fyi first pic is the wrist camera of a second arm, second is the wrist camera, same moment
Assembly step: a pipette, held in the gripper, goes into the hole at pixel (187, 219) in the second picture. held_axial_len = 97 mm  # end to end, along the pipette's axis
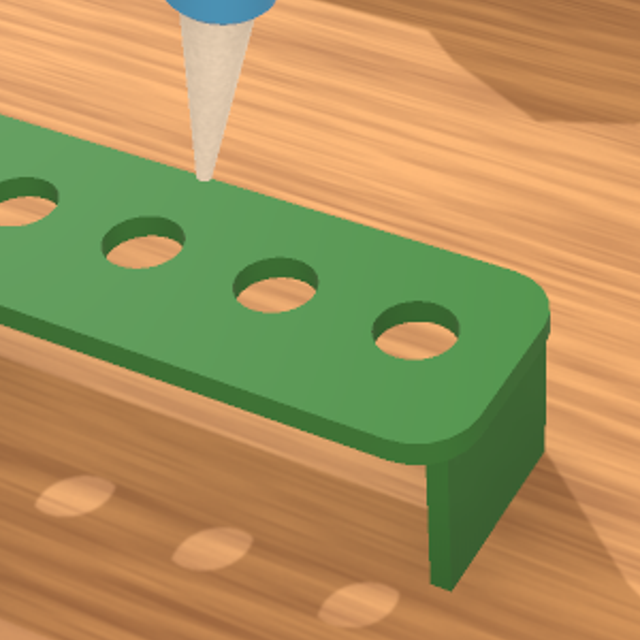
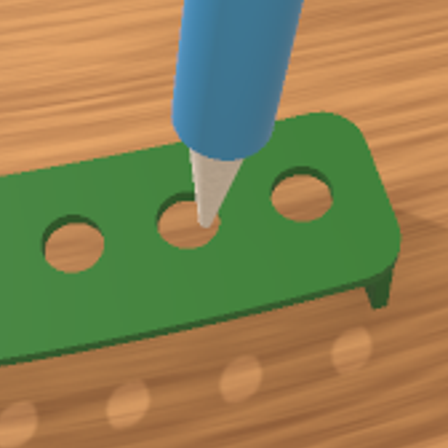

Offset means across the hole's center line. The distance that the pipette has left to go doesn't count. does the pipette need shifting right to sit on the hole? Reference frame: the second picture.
no
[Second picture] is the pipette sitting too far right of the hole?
yes
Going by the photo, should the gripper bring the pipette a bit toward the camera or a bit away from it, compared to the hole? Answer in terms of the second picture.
A bit away from the camera, 15 mm.
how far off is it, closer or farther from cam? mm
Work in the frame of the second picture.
closer, 15 mm
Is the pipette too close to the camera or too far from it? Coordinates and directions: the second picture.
Too close
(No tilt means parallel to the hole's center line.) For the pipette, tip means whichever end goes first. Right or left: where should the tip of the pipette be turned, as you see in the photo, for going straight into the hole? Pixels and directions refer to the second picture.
right
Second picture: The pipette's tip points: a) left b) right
a
